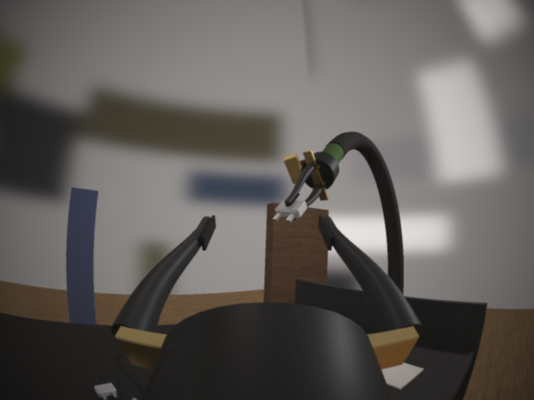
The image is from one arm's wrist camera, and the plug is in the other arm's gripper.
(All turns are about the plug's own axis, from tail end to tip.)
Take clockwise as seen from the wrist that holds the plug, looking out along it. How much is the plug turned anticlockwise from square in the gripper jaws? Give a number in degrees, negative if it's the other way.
7
